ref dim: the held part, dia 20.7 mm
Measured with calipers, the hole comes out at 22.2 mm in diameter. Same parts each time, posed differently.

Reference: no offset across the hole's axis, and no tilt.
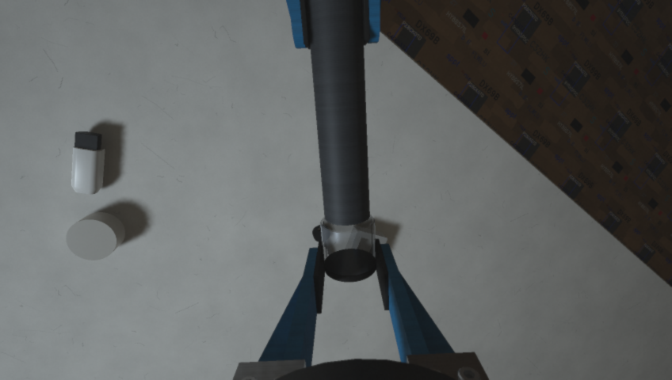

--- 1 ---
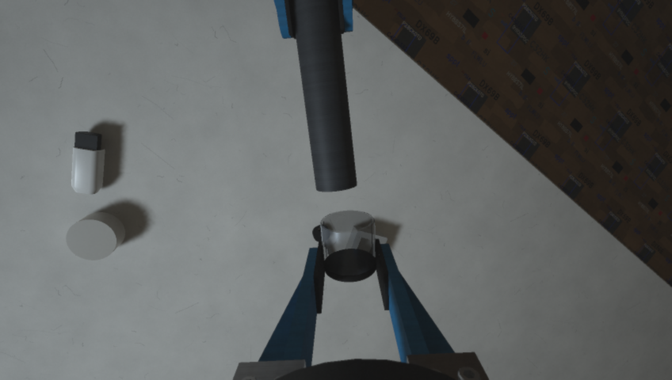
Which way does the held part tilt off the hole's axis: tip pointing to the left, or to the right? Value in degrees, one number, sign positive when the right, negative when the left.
+3
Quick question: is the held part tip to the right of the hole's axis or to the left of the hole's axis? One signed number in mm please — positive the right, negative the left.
-4.1
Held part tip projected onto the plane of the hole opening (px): [337, 206]

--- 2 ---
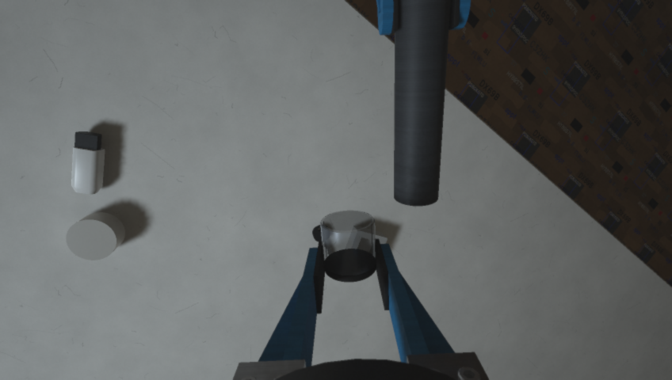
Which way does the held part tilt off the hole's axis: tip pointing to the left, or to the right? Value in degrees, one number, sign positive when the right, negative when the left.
-1
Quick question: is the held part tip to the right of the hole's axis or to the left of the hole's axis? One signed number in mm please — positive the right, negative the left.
+31.8
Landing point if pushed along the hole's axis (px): [415, 207]

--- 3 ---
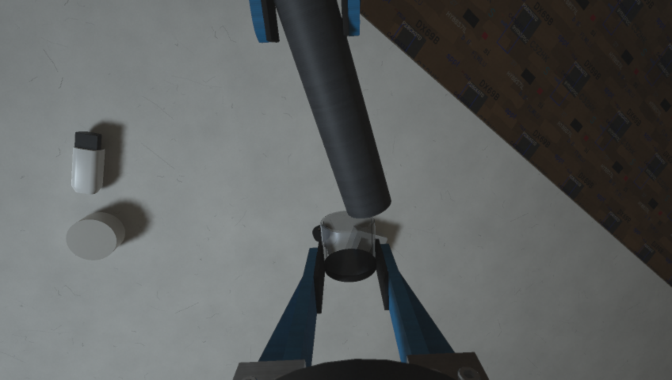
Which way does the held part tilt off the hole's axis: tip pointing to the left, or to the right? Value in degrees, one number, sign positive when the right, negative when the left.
+13
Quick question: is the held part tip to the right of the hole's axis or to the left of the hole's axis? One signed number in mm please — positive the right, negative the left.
+10.0
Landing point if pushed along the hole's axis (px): [369, 218]

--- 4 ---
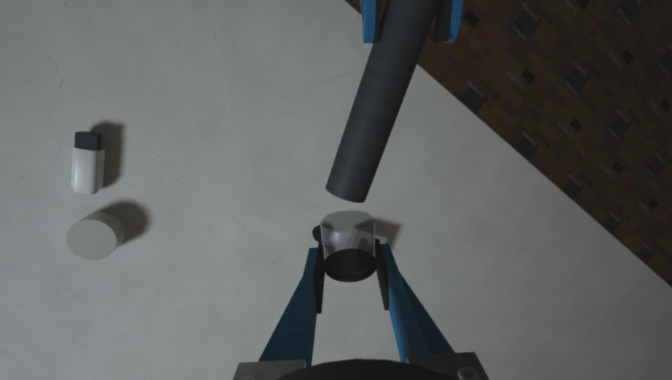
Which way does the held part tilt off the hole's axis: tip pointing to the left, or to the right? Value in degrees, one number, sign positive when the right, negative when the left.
-22
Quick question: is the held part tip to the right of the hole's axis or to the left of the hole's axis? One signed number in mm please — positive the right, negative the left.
-0.2
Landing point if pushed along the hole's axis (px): [346, 208]

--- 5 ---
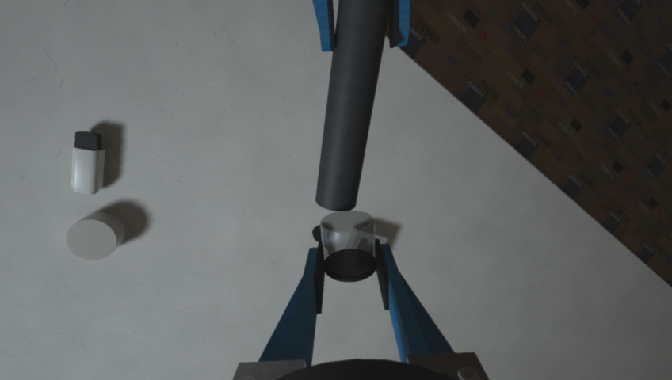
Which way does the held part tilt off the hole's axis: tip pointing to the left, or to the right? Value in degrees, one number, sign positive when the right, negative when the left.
-11
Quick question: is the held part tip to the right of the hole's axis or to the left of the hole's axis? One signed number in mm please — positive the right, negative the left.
-5.0
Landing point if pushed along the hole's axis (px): [336, 207]

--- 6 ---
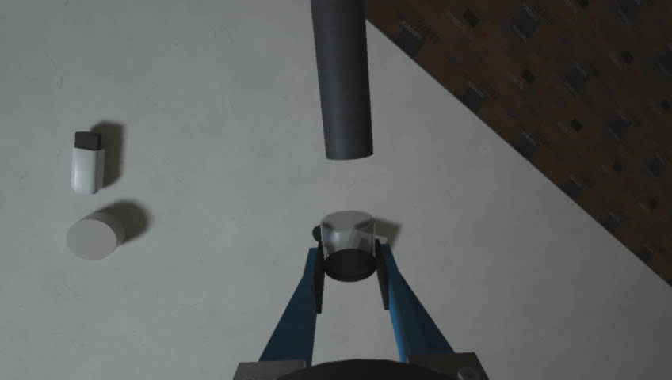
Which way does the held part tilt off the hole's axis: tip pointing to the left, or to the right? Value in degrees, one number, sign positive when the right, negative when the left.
+1
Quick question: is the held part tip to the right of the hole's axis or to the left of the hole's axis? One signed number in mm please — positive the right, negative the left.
+2.6
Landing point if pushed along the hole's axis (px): [353, 217]

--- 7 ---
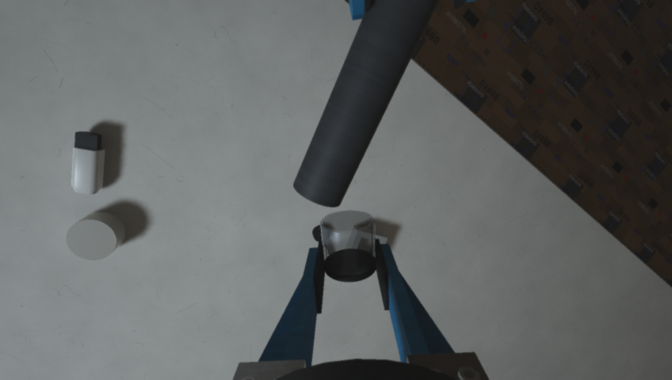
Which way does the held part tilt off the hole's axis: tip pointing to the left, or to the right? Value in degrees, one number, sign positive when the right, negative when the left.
-27
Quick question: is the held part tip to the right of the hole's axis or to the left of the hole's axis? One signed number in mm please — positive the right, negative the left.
-12.1
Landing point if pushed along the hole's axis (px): [320, 233]
